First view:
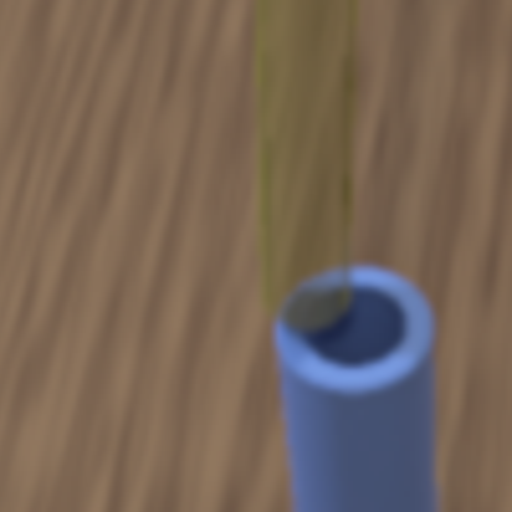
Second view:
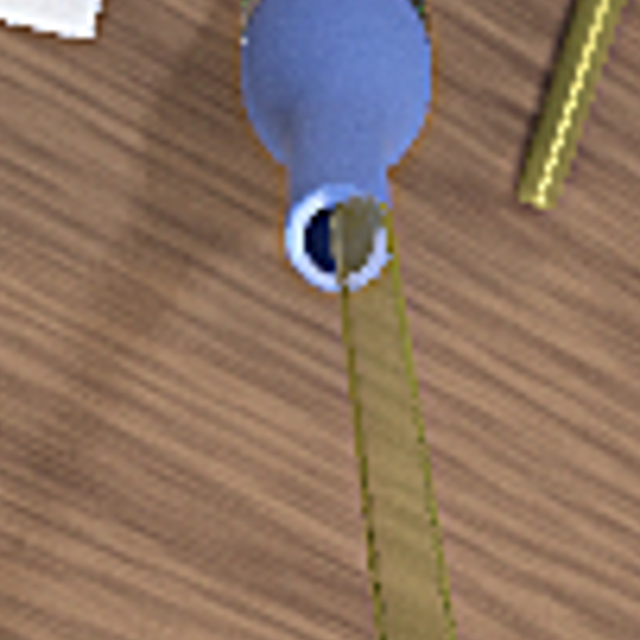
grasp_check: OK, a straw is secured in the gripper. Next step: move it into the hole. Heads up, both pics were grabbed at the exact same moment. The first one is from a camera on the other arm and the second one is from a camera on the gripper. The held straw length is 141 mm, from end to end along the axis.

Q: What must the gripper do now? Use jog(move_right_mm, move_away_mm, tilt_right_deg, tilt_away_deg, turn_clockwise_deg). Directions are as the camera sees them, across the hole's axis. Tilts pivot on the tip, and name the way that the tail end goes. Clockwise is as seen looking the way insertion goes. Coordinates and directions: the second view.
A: jog(-2.9, 3.2, -3, -5, 0)
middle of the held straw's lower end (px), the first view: (305, 296)
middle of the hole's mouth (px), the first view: (354, 325)
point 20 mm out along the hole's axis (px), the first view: (344, 170)
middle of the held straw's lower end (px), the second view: (361, 222)
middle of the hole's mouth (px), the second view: (338, 240)
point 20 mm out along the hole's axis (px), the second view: (339, 306)
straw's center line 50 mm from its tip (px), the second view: (390, 438)
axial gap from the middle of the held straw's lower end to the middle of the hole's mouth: 2.5 mm
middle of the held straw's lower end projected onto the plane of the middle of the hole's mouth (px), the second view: (361, 214)
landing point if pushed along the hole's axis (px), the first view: (306, 314)

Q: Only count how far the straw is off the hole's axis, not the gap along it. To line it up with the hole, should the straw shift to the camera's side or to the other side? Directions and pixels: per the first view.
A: the camera's side
